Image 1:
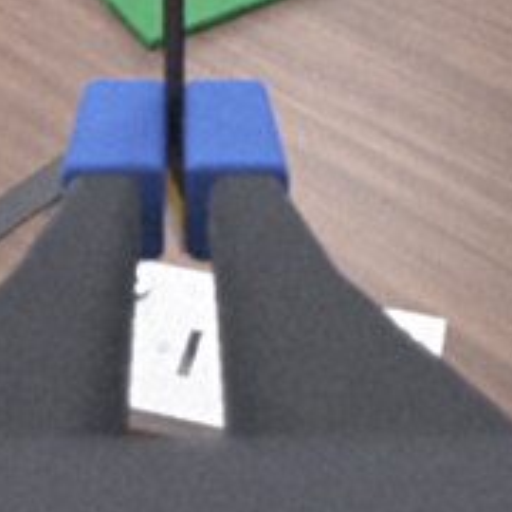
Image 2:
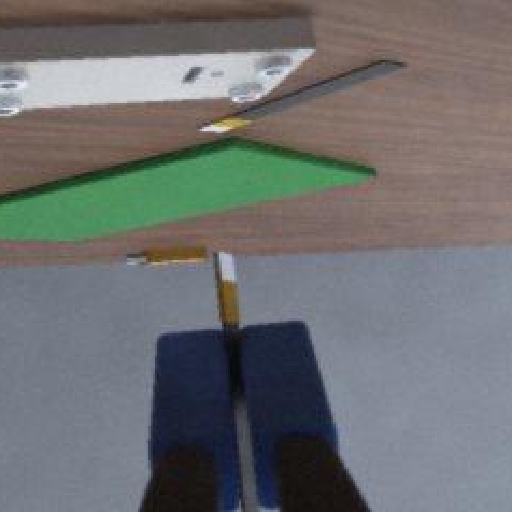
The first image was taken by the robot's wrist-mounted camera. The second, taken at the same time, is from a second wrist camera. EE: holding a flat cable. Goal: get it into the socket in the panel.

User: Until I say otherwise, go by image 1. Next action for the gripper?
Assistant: Roll the flat cable 32 degrees clockwise, as seen from its rear end. Shift the flat cable 1.2 mm right and 3.4 mm to the far side. Then slide it straight in.
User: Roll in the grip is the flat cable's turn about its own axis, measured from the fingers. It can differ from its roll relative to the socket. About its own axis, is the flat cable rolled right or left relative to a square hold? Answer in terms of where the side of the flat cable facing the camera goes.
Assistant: right
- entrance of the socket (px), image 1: [190, 352]
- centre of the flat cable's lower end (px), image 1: [176, 233]
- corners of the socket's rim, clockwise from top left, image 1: [191, 329], [203, 331], [188, 377], [176, 374]
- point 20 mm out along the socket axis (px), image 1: [186, 260]
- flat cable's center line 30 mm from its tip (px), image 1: [173, 54]
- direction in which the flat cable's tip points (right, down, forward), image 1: [0.02, 0.78, 0.63]
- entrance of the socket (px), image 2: [193, 74]
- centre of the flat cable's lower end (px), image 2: [222, 253]
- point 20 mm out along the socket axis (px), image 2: [208, 198]
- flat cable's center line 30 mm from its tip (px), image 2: [245, 465]
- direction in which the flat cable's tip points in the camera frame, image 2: [-0.11, -0.96, 0.26]
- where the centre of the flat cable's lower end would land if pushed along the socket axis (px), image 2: [199, 68]
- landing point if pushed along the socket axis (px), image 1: [182, 372]
